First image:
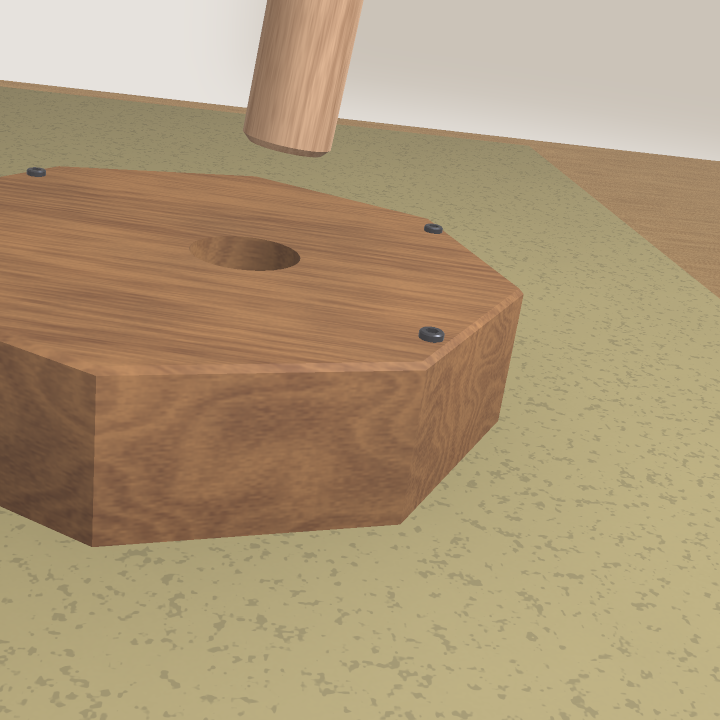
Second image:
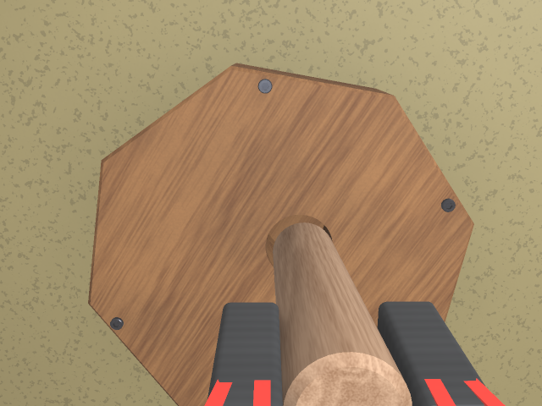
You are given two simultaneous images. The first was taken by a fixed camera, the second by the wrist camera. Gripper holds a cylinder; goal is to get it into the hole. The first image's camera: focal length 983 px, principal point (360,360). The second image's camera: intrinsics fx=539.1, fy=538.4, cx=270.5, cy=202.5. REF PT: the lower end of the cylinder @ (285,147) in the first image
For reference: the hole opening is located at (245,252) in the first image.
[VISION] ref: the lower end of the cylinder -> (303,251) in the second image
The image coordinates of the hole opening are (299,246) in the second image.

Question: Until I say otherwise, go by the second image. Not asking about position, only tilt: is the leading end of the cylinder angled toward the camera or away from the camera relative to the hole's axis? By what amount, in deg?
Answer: Away, 6.3°
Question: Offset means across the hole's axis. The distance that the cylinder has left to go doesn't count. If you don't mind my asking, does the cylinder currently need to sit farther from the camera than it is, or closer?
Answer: farther
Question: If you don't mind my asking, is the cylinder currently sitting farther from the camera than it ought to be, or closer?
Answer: closer
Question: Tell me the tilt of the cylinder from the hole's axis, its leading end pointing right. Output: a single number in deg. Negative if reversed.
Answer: -1.5
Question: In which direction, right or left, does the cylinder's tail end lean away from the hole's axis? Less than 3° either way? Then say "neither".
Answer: neither
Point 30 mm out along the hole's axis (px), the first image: (257,107)
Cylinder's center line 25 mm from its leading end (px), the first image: (311,21)
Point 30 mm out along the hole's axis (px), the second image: (304,283)
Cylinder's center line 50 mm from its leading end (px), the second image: (319,312)
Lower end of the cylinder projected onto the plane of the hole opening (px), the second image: (298,227)
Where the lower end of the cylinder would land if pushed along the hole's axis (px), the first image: (275,251)
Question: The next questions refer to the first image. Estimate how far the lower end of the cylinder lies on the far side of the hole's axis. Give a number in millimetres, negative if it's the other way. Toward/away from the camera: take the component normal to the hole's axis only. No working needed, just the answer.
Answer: 3.1
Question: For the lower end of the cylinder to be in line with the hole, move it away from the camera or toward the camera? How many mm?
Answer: Toward, 3.1 mm
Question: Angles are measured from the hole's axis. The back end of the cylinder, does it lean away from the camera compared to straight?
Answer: Yes
